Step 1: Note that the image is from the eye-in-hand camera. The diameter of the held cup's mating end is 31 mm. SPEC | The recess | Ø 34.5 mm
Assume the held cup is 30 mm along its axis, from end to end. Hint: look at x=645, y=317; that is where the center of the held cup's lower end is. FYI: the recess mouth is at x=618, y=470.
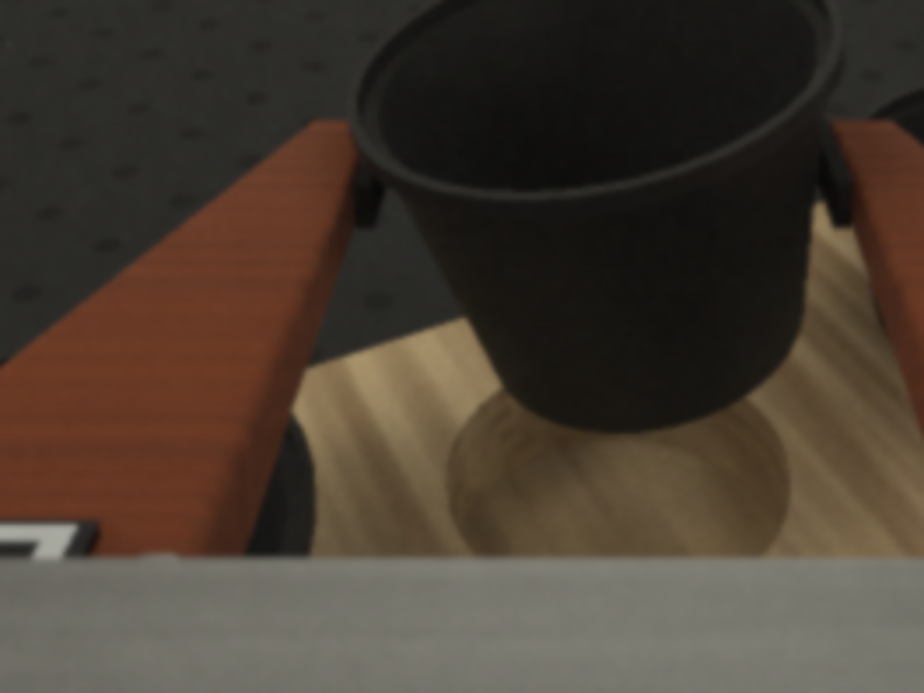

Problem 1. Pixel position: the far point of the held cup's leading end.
x=645, y=223
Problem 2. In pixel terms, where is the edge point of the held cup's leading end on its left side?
x=490, y=337
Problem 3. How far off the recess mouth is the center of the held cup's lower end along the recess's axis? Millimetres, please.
16.5 mm
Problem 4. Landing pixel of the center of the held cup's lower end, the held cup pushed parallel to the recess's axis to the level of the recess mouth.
x=643, y=450
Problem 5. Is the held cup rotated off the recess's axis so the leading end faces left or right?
right
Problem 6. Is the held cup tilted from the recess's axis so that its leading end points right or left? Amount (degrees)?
right, 10 degrees
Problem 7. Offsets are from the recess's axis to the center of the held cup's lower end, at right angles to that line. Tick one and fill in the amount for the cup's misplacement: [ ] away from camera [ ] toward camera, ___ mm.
Away from camera, 2.7 mm
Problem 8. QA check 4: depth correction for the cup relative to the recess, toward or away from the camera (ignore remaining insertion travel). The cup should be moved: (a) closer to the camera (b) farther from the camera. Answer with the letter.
a
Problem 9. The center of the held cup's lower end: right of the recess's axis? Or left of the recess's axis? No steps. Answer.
right
